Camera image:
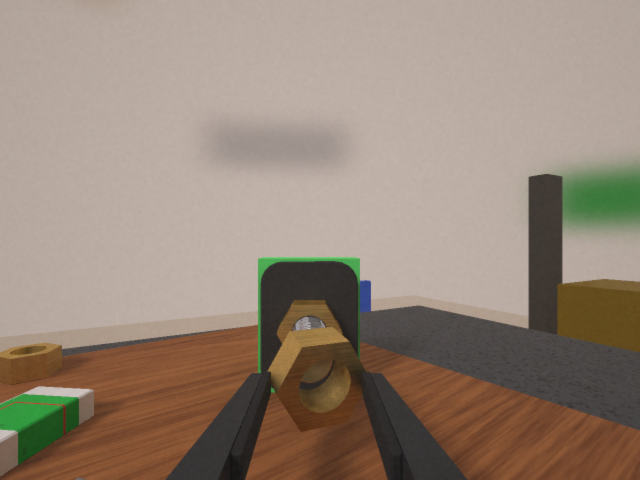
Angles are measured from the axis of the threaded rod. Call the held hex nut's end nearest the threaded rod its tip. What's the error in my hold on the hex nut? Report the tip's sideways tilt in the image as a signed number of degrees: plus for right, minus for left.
-18.1°
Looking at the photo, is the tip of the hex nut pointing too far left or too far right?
It's pointing too far left.
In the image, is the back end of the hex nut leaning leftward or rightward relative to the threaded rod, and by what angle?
Rightward, 18.1°
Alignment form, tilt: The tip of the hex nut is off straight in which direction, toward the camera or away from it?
The tip is off straight by 6.6° toward the camera.
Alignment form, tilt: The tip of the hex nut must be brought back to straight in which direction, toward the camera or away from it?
The tip must be brought back 6.6° away from the camera.
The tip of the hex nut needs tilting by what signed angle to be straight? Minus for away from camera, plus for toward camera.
-6.6°
